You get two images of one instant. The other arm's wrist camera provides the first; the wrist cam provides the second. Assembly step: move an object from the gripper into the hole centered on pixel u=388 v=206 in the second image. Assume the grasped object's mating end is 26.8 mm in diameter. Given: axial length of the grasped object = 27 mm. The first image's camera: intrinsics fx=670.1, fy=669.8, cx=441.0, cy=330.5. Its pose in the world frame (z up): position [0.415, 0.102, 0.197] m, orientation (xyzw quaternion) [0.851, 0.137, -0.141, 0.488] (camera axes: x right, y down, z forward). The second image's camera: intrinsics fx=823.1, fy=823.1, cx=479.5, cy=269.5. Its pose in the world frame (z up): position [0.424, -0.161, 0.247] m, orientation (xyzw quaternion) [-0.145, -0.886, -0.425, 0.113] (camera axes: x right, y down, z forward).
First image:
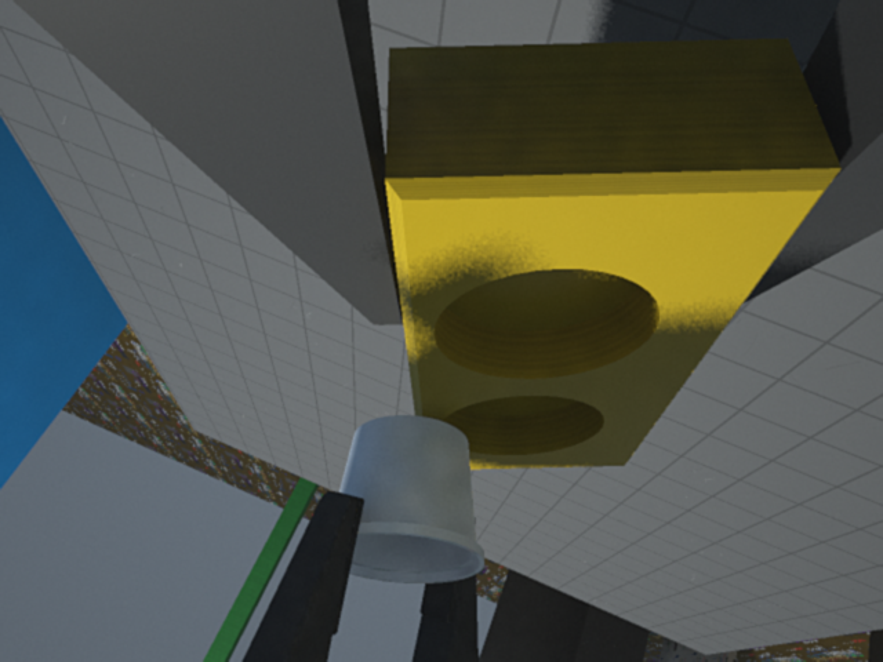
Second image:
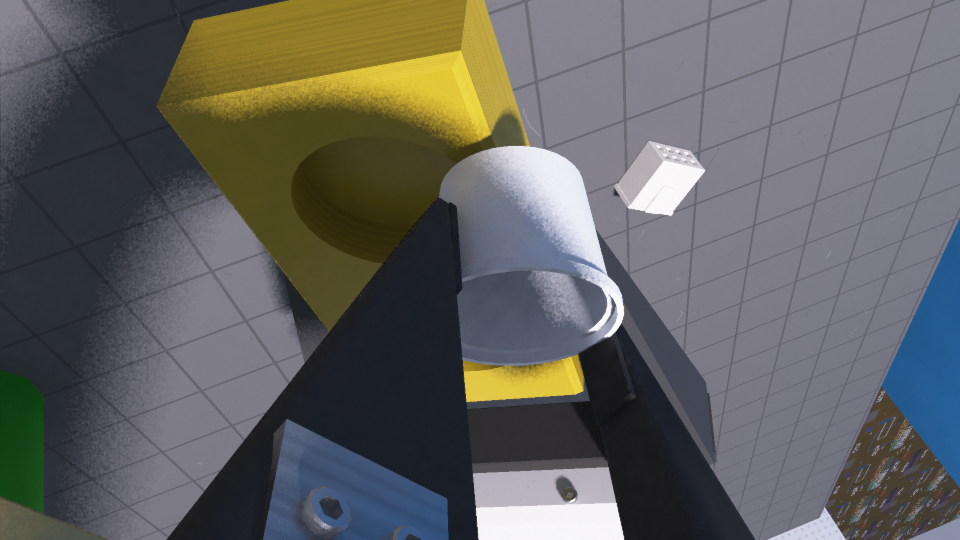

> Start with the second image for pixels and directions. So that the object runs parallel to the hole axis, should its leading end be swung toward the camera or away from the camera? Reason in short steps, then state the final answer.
If it were straight, the object would be seen about 48° from end-on
It's seen about 53° from end-on
Its tail end leans 53 - 48 = 5° away from the camera, so its leading end points toward the camera
Answer: Away
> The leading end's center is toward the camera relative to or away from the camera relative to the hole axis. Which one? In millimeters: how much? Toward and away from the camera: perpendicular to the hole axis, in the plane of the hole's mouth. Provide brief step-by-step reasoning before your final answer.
The second image: leading end at [511, 192], hole at [388, 206]
The first image: leading end at [411, 442], hole at [520, 428]
Let g be the gap along the axis, d the offset away from the second image's camera, and s the offset to the right in the second image
s ≈ 23.2 mm
In the second image it looks -6.8 mm out along the axis: 0.77 g + 0.64 d - 0.06 s = -6.8
In the first image it looks 1.6 mm out along the axis: 0.94 g - 0.31 d - 0.17 s = 1.6
Solving: g = 2.2 mm, d = -11.1 mm
Answer: Toward, 11.1 mm
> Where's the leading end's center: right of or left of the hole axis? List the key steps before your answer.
Leading end at [511, 192], hole at [388, 206]
Gap along the axis ≈ 2.2 mm
Pushed straight in, it lands at [512, 183]
Its miss has a component of 120.1 px right
Scale that way ≈ 5.19 px/mm
Offset = 120.1 / 5.19 = 23.1 mm
Answer: Right
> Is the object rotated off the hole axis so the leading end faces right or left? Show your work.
Leading end at [511, 192]
20 mm back along its center line: [517, 284]
If it were straight, that would be at [506, 279]
The difference has a component of 12.2 px right
At about 5.76 px/mm, that's 12.2 / 5.76 = 2.1 mm
Its tail end leans asin(2.1 / 20) = 6° that way, so its leading end points left
Answer: Left
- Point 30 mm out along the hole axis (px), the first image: [531, 562]
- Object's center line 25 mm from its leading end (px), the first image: [401, 549]
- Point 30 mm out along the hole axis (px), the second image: [365, 335]
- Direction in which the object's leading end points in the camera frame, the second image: [-0.03, -0.85, 0.52]
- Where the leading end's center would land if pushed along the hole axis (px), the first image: [411, 433]
